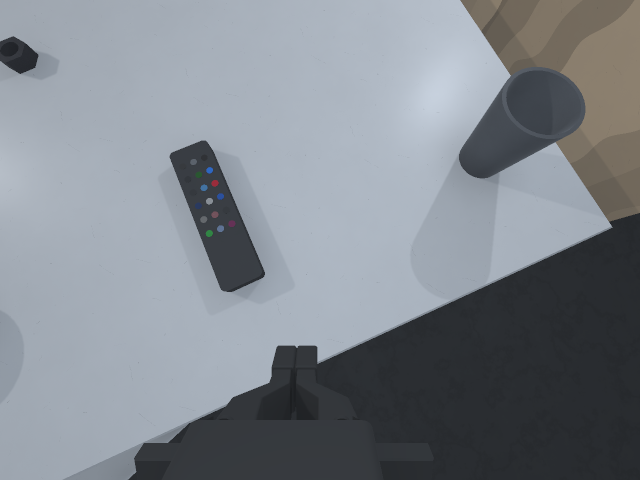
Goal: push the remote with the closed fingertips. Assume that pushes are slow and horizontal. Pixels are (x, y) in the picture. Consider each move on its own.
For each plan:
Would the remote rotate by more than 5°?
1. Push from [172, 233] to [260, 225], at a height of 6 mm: Yes
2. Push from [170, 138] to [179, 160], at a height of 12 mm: No
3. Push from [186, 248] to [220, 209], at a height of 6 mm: No
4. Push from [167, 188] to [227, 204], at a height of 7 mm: Yes
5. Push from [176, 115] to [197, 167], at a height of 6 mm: No
